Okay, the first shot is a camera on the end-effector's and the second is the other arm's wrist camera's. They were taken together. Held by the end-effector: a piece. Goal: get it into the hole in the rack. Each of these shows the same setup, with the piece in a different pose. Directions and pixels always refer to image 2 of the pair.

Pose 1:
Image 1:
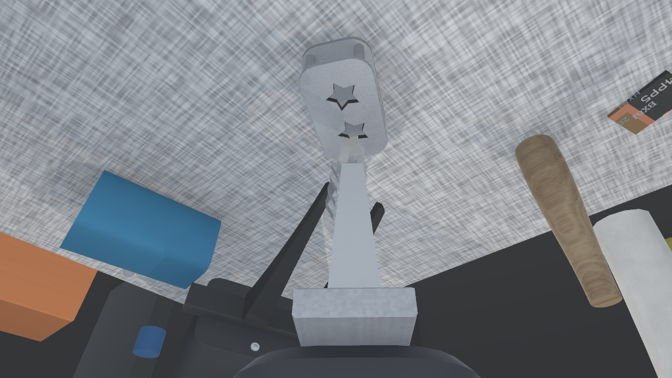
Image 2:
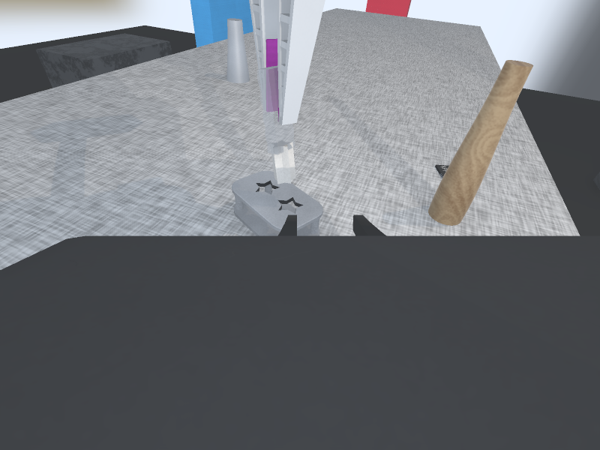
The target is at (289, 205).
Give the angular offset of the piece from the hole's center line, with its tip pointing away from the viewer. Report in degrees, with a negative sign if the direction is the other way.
-8

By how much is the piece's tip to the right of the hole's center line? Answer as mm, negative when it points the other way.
-3

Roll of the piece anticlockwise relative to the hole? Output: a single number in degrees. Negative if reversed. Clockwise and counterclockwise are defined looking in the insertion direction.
11

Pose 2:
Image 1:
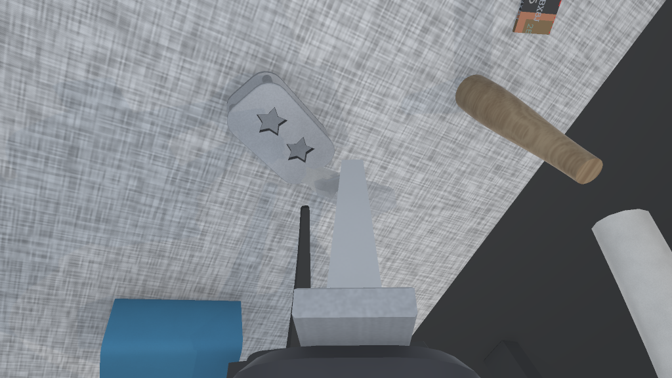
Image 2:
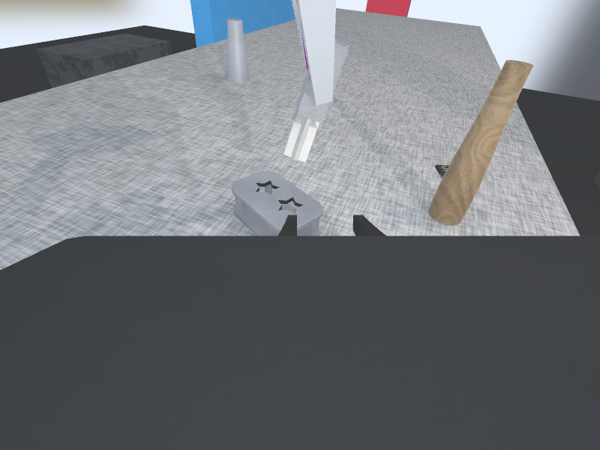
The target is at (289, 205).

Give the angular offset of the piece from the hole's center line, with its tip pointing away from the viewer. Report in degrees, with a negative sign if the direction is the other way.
-20

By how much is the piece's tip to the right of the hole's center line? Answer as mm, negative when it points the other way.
1

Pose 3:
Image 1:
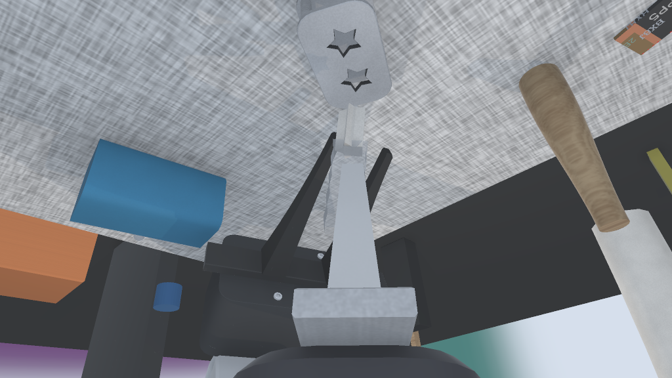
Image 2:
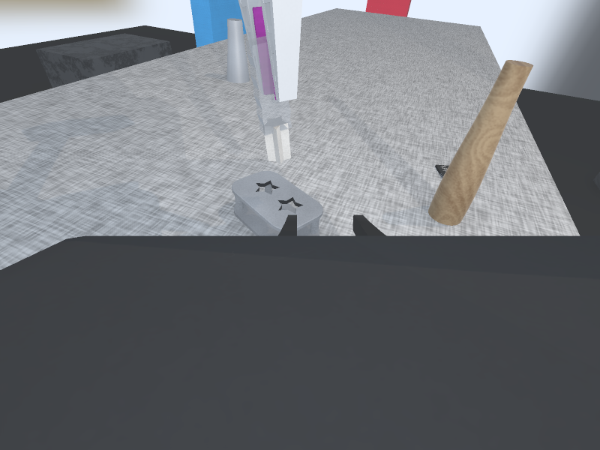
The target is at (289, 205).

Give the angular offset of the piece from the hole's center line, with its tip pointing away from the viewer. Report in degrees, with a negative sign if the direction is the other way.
8

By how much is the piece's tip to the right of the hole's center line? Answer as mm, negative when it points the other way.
-7

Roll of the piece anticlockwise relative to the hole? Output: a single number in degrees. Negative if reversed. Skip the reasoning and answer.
-15
